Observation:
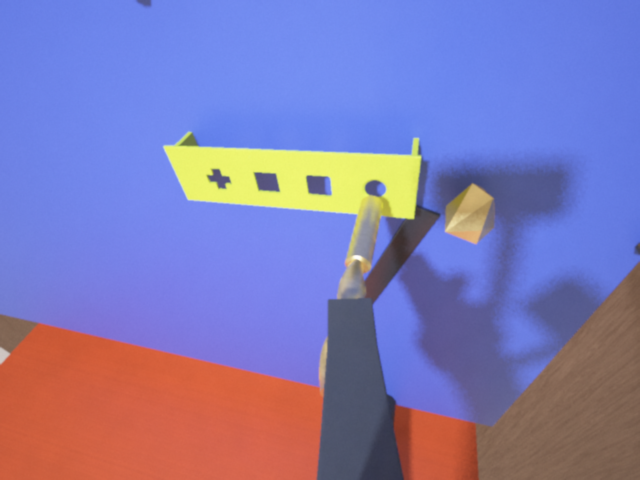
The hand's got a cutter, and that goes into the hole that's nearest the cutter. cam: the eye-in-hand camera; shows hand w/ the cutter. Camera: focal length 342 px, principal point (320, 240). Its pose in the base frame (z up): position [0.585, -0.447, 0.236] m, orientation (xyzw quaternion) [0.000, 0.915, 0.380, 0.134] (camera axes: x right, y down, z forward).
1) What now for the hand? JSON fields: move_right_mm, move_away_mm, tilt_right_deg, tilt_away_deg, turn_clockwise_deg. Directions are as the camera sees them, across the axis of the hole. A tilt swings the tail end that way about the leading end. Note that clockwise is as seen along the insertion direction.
{"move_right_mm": 0.0, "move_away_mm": 0.1, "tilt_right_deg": 0, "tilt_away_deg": 0, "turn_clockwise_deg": 0}

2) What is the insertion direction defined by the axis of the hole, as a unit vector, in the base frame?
[0.00, 0.00, -1.00]

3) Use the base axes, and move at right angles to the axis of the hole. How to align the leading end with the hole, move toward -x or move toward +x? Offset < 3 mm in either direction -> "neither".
neither

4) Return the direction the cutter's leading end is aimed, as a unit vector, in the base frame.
[0.00, 0.00, -1.00]

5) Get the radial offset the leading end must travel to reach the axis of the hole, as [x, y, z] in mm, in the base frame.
[0.0, 0.1, 0.0]

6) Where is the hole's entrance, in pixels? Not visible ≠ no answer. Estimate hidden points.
(375, 189)

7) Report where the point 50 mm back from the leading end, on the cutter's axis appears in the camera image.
(356, 271)

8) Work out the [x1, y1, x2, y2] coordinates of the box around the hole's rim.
[364, 180, 386, 198]

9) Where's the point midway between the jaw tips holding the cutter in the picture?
(350, 318)

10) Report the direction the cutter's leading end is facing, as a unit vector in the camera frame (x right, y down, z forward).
[0.25, -0.70, 0.67]

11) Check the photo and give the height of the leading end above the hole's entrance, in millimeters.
12.5 mm

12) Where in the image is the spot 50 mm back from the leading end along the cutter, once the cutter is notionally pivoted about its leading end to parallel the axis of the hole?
(356, 271)

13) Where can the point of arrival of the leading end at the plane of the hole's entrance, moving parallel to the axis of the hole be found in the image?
(375, 189)
